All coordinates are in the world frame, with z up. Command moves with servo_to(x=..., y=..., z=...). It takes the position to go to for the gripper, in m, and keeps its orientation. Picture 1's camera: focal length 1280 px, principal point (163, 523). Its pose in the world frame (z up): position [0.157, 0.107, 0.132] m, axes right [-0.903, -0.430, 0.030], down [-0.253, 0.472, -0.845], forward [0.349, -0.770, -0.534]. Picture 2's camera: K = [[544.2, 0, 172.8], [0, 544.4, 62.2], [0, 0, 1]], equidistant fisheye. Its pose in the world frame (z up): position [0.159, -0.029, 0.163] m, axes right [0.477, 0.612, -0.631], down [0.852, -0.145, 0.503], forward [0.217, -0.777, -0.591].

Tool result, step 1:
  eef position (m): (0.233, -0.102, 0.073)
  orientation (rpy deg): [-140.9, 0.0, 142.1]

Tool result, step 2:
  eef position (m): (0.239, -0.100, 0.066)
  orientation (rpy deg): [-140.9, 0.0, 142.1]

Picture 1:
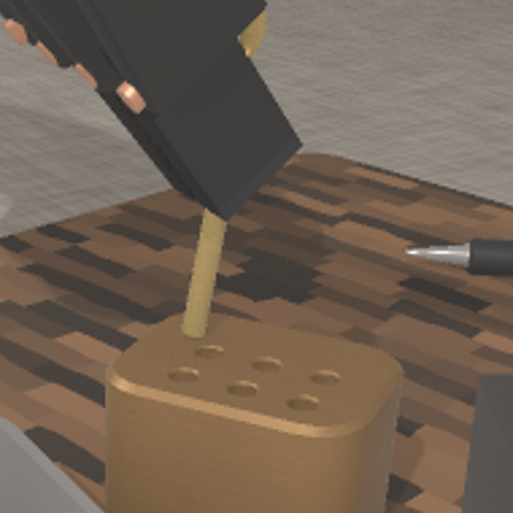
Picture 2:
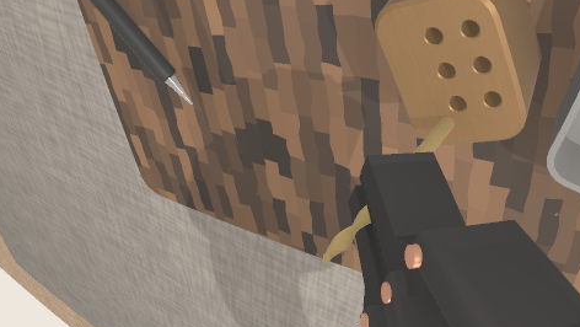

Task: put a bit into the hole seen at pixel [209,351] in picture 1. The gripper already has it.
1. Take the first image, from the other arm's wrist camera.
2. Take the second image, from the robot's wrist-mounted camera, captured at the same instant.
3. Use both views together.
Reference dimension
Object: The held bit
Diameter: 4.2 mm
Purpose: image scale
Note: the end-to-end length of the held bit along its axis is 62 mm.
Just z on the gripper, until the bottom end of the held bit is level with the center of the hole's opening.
servo_to(x=0.239, y=-0.100, z=0.066)
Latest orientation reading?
[-140.9, 0.0, 142.1]
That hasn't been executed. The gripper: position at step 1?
(0.233, -0.102, 0.073)
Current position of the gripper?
(0.239, -0.100, 0.066)
